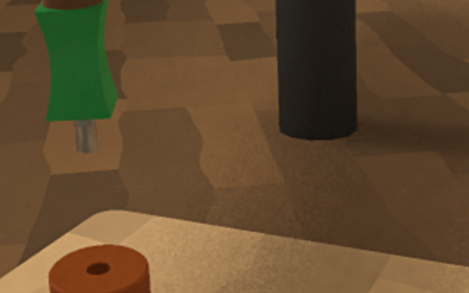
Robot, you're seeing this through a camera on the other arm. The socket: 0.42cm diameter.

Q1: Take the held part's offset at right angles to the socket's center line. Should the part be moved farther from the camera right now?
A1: No

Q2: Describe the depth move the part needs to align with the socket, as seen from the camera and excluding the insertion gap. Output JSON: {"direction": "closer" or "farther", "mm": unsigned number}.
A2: {"direction": "closer", "mm": 4.2}

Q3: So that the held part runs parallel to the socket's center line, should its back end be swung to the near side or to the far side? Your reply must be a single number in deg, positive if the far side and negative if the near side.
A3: 0

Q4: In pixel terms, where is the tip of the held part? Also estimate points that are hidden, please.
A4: [87, 149]

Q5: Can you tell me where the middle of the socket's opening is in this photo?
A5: [98, 268]

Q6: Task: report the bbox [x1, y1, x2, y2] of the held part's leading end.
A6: [76, 144, 98, 153]

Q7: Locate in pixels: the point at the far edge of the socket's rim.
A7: [98, 262]

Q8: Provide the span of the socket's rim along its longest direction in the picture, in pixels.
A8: 24

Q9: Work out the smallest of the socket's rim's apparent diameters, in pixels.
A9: 12

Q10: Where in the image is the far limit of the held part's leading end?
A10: [86, 145]

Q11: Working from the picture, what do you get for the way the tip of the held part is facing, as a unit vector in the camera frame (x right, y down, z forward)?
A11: [0.06, 0.97, 0.25]

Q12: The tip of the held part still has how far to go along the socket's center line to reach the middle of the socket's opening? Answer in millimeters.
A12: 20.9 mm

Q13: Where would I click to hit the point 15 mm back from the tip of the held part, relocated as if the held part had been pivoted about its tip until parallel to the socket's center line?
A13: [79, 68]

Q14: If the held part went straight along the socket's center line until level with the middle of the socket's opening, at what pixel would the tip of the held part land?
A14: [97, 256]

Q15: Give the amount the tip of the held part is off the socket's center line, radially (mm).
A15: 4.2
